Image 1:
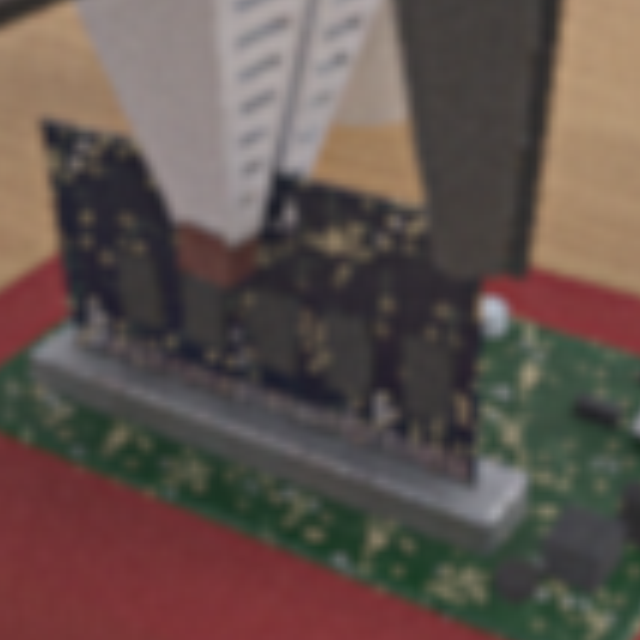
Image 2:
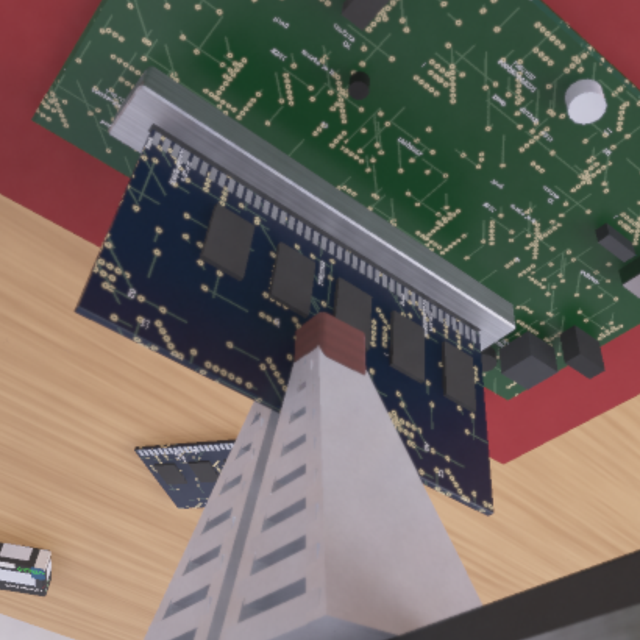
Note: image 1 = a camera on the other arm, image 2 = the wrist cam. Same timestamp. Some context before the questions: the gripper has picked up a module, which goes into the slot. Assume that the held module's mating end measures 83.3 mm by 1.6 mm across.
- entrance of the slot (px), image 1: (258, 408)
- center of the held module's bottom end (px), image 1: (257, 403)
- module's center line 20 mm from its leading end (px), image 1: (249, 300)
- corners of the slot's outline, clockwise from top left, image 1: (75, 348), (84, 342), (474, 479), (467, 487)
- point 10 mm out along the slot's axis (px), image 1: (253, 358)
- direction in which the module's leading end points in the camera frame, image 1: [0.04, 0.79, 0.61]
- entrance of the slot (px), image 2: (331, 240)
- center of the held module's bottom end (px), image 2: (331, 243)
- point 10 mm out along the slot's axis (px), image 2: (327, 275)
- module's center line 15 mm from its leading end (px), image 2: (325, 296)
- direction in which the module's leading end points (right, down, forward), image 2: [0.06, -0.71, 0.71]
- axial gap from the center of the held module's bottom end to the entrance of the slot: 0.9 mm
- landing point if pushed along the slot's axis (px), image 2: (331, 240)
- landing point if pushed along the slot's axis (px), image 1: (258, 408)
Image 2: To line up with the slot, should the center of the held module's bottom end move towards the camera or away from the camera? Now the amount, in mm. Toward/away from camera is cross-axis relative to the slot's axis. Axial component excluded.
0.0 mm
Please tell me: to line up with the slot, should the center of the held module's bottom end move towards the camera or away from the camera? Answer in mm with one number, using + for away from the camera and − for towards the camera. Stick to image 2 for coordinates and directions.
0.0
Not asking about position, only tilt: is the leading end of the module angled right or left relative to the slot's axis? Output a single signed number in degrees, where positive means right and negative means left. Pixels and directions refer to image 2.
0
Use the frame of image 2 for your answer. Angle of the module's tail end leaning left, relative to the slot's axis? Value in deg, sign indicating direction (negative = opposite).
0
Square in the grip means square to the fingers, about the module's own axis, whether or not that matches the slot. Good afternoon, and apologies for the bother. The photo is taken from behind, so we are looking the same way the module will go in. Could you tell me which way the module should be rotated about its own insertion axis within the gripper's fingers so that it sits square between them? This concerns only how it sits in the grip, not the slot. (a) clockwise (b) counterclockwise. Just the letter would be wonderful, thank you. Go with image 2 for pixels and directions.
a
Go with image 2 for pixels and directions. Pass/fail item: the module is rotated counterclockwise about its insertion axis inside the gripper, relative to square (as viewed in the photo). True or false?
True
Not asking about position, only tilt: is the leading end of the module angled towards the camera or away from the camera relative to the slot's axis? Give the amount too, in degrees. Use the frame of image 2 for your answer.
0°
